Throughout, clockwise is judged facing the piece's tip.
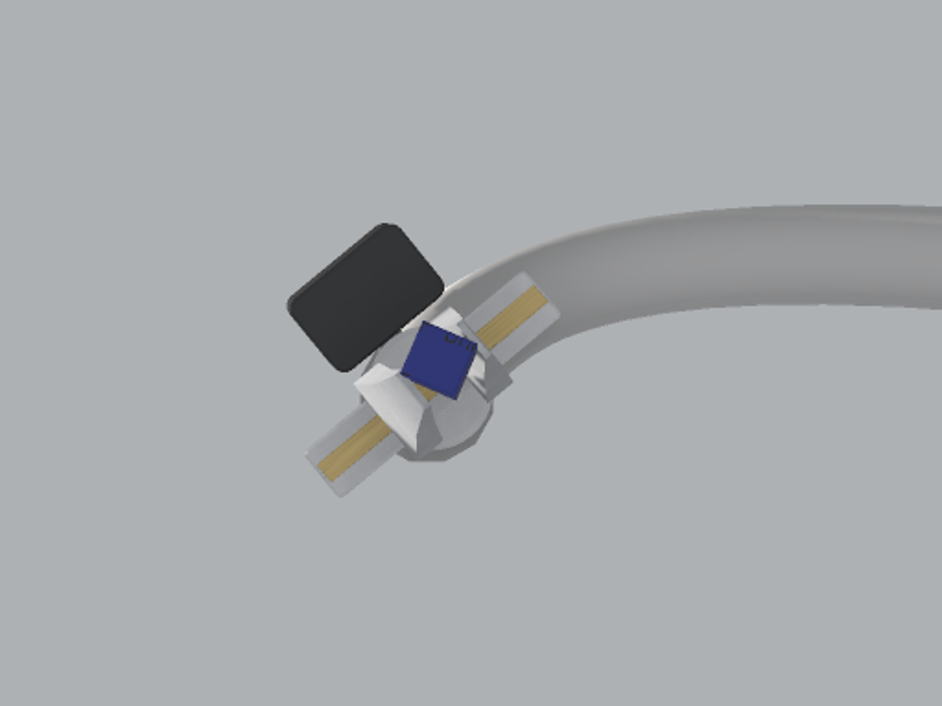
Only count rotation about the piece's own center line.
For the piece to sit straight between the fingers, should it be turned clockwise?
yes
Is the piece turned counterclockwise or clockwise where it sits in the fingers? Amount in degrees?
27° counterclockwise
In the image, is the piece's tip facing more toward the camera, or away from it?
toward
